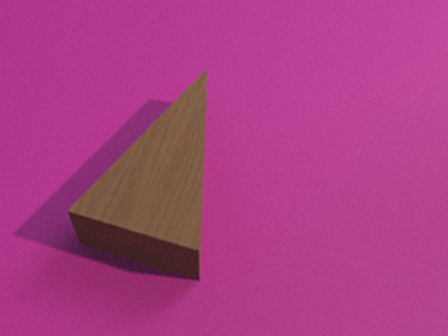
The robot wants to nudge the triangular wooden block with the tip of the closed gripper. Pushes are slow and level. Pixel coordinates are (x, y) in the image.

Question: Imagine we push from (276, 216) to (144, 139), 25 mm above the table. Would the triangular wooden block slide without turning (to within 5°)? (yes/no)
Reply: no
